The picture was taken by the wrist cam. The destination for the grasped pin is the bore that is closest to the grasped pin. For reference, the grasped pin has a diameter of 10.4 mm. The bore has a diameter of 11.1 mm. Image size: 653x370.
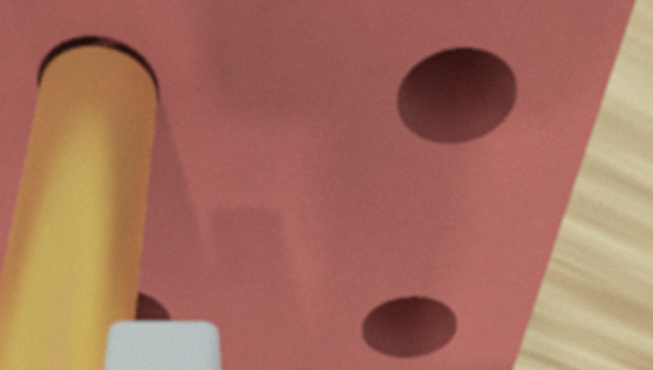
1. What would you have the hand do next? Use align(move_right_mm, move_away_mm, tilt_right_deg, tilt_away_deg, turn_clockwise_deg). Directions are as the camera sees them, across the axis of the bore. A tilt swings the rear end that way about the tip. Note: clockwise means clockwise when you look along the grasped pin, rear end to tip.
align(-0.2, 0.0, 0, 0, 0)
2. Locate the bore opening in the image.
(98, 86)
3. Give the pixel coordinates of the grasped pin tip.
(100, 88)
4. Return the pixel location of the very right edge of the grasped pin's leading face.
(145, 96)
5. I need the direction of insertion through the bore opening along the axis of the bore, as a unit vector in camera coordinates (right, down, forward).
[0.00, -0.78, 0.63]
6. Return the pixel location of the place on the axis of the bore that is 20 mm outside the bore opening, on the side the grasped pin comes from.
(73, 243)
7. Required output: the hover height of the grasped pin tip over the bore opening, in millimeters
0.2 mm
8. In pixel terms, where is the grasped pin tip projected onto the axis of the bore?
(98, 88)
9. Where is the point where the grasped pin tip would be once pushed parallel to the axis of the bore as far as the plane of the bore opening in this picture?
(100, 86)
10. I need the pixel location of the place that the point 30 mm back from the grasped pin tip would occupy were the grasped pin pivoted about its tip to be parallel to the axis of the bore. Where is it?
(60, 340)
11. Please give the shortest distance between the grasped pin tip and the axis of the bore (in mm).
0.2 mm
